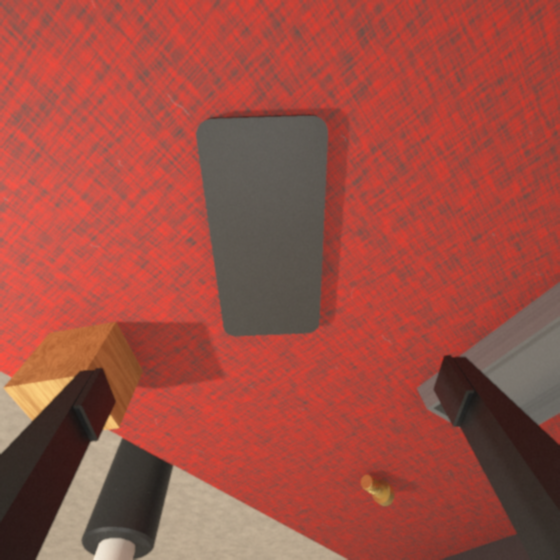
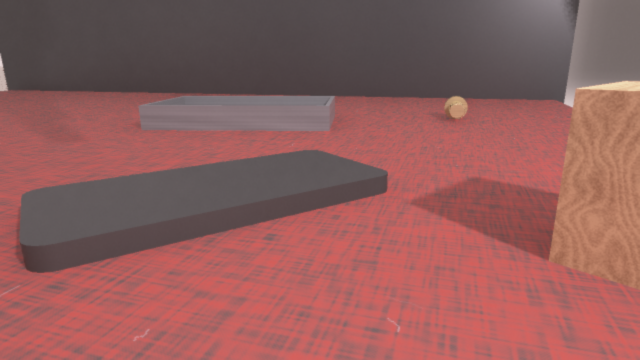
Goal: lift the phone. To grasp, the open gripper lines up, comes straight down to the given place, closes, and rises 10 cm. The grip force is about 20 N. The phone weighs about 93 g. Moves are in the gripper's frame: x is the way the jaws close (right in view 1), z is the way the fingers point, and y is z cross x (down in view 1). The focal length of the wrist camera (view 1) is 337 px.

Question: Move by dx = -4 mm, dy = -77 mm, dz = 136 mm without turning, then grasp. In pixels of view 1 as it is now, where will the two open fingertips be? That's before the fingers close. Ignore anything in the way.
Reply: (162, 94) and (355, 91)

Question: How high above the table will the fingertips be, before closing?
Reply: 6 mm

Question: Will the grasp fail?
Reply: Yes

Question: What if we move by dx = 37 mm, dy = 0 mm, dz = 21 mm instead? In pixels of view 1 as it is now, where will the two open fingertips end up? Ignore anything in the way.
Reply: (229, 337) and (508, 328)

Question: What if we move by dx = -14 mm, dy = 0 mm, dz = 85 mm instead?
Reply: (146, 262) and (344, 256)
